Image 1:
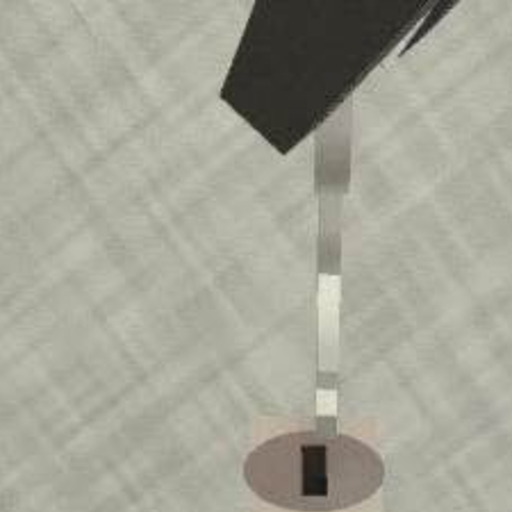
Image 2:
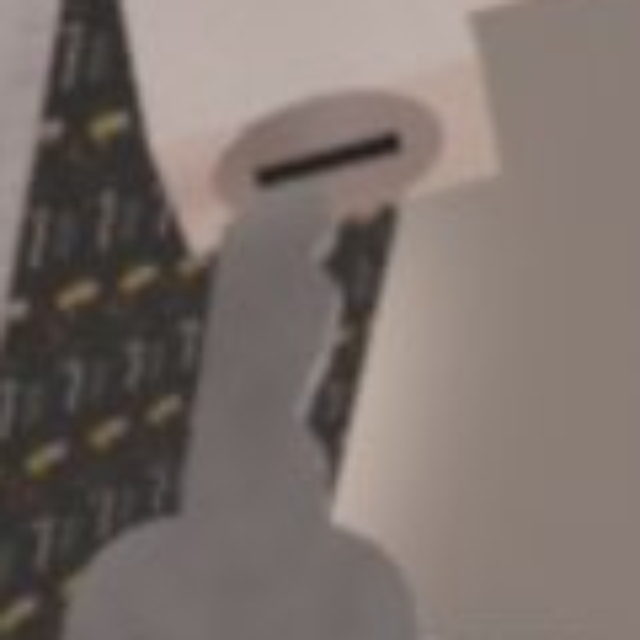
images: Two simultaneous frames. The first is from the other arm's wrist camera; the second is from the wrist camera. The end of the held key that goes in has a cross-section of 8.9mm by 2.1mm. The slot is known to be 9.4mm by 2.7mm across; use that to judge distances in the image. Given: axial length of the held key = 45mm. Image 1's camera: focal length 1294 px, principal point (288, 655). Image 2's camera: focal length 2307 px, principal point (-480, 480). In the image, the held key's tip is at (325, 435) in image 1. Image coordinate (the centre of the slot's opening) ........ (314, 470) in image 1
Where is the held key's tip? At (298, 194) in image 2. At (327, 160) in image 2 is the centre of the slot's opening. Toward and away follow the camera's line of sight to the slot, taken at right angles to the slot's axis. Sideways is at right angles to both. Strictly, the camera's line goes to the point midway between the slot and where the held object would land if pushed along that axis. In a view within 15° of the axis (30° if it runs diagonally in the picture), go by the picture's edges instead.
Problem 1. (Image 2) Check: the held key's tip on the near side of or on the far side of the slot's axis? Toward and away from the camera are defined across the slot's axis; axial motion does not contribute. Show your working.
Image 2: tip at (298, 194), slot at (327, 160)
Image 1: tip at (325, 435), slot at (314, 470)
Let g be the gap along the axis, d the offset away from image 2's camera, and s the offset to the right in image 2
s ≈ -2.2 mm
In image 2 it looks 1.7 mm out along the axis: 0.83 g + 0.56 d = 1.7
In image 1 it looks 1.2 mm across the axis (right is positive): -1.0 d - 0.01 s = 1.2
Solving: g = 2.8 mm, d = -1.2 mm
Answer: Near side
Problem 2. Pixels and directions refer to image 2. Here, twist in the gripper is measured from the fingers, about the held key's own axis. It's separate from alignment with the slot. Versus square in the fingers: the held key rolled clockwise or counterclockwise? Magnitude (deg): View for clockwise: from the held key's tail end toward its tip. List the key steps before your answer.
Across its tip, its midline runs from (277, 194) to (319, 193)
Square in the fingers, that would run from (278, 190) to (318, 198)
So it's rolled about 25° counterclockwise
Answer: Counterclockwise, 25°
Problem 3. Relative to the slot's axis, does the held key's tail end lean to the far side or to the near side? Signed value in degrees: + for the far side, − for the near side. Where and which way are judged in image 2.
0
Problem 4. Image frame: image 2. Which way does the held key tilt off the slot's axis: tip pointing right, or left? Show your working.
Tip at (298, 194)
30 mm back along its center line: (243, 610)
If it were straight, that would be at (391, 600)
The difference has a component of 146.7 px left
At about 17.33 px/mm, that's 146.7 / 17.33 = 8.5 mm
Its tail end leans asin(8.5 / 30) = 16° that way, so its tip points right
Answer: Right
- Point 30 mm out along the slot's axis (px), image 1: (318, 191)
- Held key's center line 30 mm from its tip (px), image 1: (331, 127)
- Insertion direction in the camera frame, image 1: [0.00, 0.73, 0.68]
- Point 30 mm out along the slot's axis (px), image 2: (421, 559)
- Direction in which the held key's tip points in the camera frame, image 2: [0.24, -0.90, 0.37]
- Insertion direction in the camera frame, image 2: [-0.02, -0.87, 0.49]
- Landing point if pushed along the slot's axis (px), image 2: (290, 159)
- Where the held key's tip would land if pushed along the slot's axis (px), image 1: (325, 458)
